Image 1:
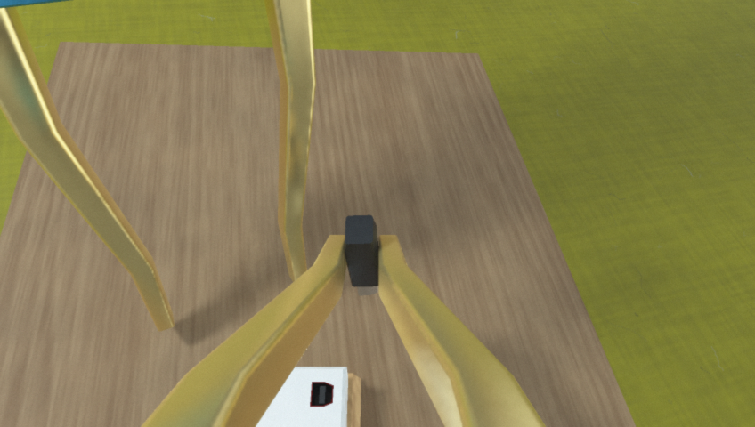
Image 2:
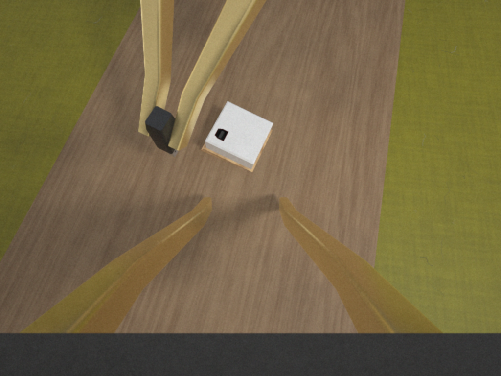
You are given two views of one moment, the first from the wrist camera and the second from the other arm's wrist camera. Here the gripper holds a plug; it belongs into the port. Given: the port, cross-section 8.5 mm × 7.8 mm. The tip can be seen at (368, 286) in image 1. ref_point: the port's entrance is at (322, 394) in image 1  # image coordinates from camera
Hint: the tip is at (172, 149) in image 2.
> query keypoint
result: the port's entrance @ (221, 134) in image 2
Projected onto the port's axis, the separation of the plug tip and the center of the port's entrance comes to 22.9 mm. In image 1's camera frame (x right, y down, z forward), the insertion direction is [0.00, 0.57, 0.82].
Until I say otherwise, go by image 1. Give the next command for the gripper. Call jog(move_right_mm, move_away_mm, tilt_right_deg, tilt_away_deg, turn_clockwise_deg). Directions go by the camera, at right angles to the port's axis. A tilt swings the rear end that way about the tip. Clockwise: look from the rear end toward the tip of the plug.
jog(-23.7, -30.9, 3, 0, 0)
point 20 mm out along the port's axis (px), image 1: (316, 378)
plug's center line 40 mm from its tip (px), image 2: (159, 119)
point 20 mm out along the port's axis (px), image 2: (220, 121)
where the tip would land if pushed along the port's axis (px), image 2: (179, 161)
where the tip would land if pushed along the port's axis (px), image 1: (369, 310)
